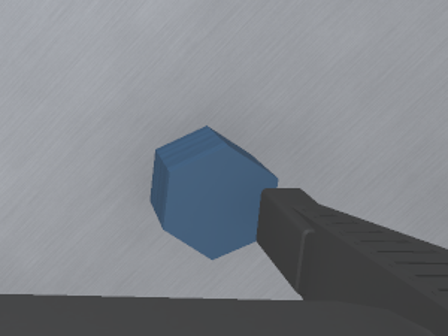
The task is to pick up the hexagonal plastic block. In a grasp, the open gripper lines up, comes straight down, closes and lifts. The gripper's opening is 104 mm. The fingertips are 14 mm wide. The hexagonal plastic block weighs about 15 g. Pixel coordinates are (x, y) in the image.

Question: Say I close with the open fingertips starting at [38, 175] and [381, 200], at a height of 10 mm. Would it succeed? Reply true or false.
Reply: true
